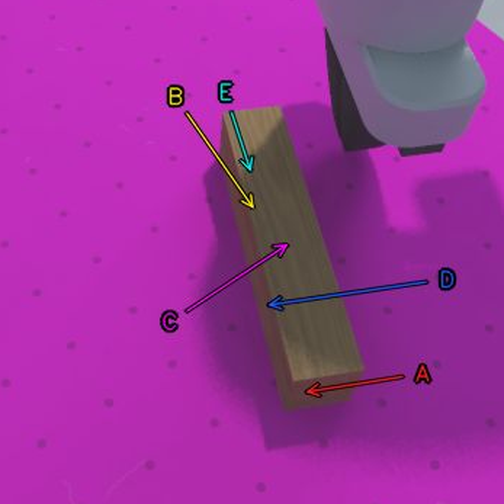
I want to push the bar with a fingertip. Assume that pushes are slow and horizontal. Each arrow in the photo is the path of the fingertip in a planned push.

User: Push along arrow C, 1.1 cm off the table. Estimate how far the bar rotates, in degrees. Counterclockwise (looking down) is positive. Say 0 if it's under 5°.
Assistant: 0
